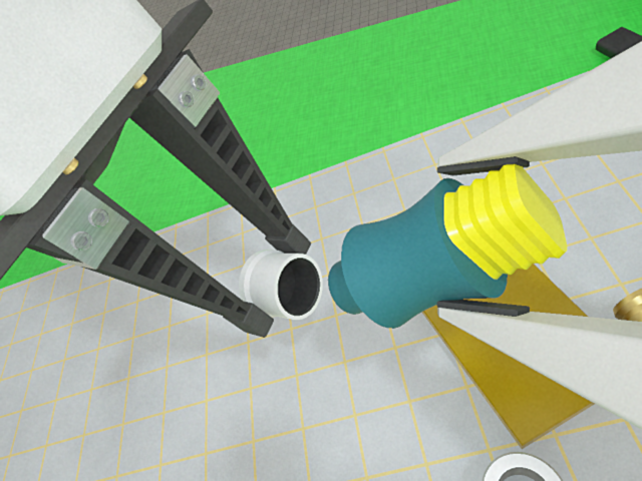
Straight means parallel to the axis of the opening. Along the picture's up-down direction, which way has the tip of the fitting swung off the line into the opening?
Downward
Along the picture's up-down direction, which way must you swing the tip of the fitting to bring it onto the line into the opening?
Upward
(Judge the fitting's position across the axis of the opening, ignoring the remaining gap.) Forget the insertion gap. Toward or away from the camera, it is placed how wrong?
Too much toward the camera
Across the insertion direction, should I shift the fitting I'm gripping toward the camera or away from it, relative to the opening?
I should shift it away from the camera.
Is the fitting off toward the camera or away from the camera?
toward the camera
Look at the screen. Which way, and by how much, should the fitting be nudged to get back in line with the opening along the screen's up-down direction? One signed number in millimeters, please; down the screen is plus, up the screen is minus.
+1.4 mm
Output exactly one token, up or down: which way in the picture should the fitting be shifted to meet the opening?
down
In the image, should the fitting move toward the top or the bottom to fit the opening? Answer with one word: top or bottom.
bottom
